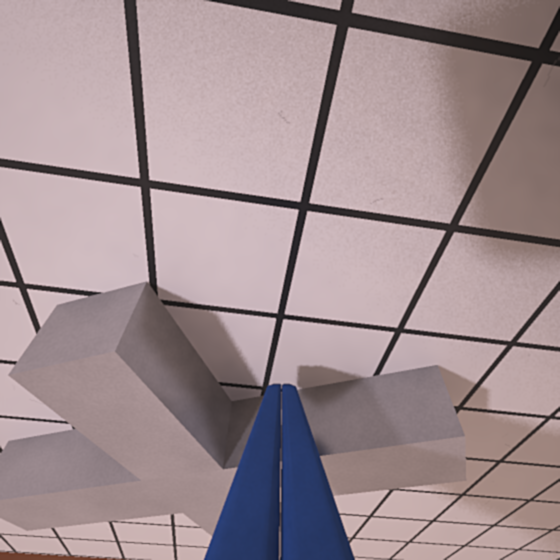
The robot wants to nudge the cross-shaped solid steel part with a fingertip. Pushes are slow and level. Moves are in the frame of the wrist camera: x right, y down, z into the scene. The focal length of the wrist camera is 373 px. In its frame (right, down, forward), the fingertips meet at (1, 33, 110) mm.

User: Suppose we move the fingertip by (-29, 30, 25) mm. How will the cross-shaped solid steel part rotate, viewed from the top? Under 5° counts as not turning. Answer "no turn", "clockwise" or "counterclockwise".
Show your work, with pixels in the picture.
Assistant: The push goes from (281, 392) to (200, 455).
In the picture, it goes mostly left.
The center of mass is at (206, 458). Projected to the push's height, it's at (207, 454).
The push's line passes through the center of mass.
Pushing left, through the center of mass, slides it with almost no turn.
Answer: no turn
